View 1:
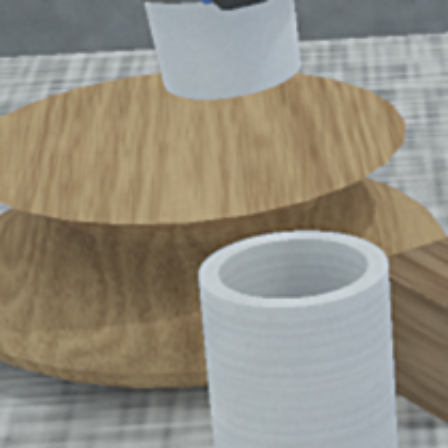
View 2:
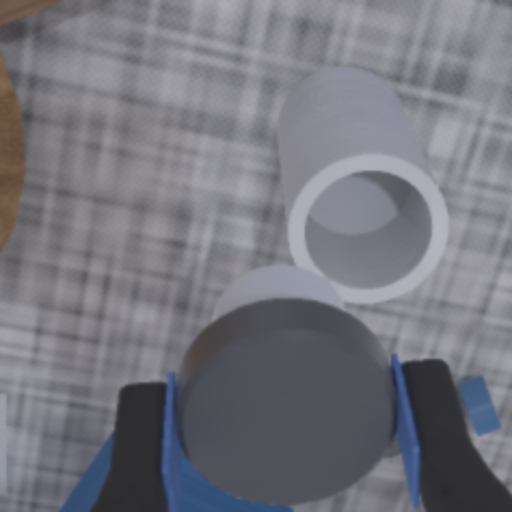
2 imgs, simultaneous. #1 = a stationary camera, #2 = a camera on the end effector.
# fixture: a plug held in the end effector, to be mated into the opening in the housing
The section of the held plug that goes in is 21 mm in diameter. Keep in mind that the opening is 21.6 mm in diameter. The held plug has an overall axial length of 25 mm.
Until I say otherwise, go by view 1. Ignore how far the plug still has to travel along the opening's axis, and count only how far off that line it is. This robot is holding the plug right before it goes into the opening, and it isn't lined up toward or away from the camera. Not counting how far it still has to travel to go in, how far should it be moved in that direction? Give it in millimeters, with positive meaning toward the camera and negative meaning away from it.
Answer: +15 mm

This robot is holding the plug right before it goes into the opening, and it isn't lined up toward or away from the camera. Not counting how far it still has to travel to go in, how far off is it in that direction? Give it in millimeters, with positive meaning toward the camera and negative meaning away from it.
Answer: -15 mm

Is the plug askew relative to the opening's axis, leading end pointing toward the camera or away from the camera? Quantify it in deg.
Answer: away, 1.4 deg

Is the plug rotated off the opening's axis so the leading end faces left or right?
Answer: right

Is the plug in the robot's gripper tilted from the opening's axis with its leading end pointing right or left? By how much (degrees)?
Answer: right, 4.9 deg

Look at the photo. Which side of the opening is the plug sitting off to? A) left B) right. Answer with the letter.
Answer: A

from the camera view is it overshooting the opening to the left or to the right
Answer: to the left
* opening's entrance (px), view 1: [293, 268]
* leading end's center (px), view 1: [232, 73]
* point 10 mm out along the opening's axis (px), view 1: [288, 203]
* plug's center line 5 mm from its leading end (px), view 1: [226, 40]
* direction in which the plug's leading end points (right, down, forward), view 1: [0.13, 0.89, 0.43]
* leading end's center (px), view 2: [279, 322]
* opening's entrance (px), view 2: [368, 231]
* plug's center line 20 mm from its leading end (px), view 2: [286, 404]
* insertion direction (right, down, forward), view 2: [-0.06, -0.50, 0.87]
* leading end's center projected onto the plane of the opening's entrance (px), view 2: [274, 253]
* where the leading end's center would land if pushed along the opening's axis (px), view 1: [245, 232]

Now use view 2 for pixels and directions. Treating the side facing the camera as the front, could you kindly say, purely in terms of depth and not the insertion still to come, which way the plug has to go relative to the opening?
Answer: Toward the front

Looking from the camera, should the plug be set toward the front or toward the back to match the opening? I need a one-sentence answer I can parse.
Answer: It should be set toward the front.
